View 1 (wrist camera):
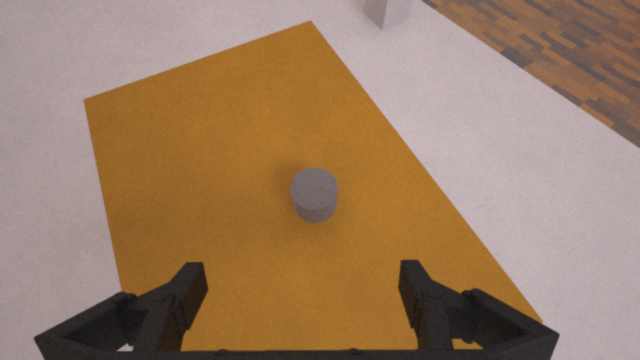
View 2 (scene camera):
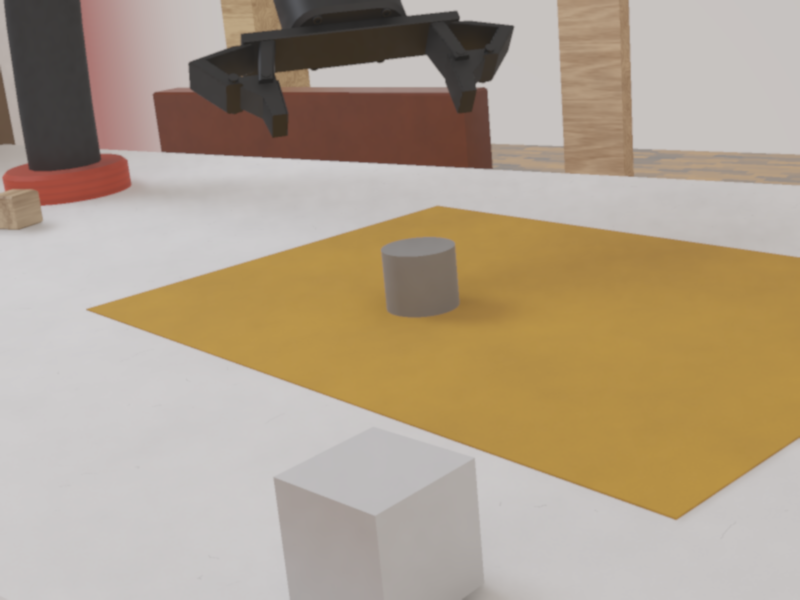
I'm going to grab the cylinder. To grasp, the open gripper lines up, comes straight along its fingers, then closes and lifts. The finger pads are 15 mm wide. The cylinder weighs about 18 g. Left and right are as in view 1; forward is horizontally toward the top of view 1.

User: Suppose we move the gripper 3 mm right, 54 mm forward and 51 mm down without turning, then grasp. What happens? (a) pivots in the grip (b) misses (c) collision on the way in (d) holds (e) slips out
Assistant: e
